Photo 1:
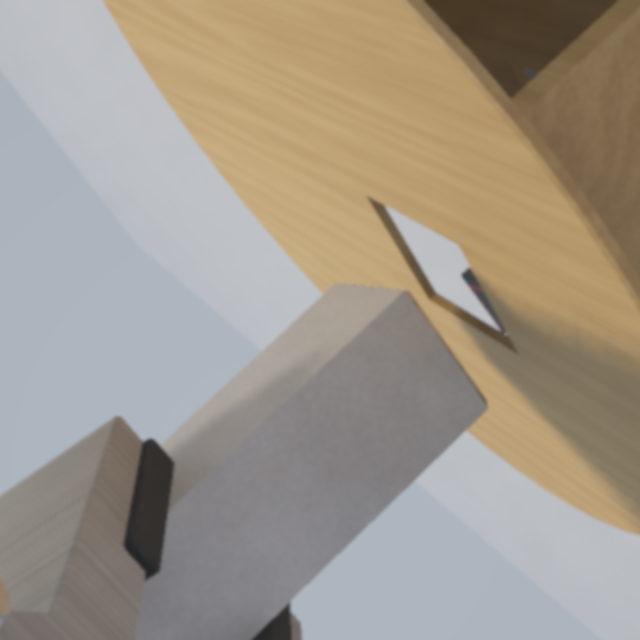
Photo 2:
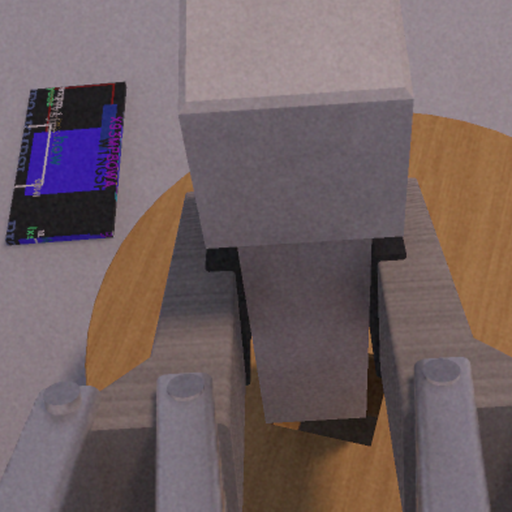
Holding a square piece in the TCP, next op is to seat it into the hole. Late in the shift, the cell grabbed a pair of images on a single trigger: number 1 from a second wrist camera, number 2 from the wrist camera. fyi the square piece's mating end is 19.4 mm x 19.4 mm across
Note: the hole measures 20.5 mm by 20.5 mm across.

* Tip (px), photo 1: (414, 339)
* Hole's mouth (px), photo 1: (441, 274)
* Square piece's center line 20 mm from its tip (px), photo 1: (304, 443)
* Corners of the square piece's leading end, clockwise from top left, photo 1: (345, 283), (409, 290), (486, 399), (418, 382)
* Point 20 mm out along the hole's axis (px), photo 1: (329, 378)
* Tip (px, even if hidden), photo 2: (313, 375)
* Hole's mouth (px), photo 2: (333, 390)
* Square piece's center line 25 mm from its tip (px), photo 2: (309, 317)
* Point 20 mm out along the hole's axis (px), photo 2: (327, 338)
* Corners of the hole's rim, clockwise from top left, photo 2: (298, 339), (393, 358), (370, 446), (271, 424)
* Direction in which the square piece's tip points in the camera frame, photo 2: [0.06, 0.57, 0.82]
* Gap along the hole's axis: 8.4 mm
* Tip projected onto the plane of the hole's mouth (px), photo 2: (315, 396)
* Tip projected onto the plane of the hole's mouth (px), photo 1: (460, 296)
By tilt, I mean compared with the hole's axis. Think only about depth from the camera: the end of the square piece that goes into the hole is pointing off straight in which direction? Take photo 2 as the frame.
Away from the camera
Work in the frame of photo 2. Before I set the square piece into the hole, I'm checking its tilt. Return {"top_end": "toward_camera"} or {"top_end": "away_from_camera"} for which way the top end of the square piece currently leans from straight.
{"top_end": "toward_camera"}
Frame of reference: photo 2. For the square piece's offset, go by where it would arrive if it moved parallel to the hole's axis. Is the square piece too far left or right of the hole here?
left
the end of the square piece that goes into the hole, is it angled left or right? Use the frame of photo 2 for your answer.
left
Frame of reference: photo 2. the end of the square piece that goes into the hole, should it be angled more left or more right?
right
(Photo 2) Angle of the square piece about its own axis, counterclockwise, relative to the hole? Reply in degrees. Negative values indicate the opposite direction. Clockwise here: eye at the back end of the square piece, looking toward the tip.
18.1
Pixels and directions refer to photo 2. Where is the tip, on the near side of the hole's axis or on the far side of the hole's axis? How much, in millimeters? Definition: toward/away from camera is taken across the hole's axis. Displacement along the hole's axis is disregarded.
0.9 mm to the near side
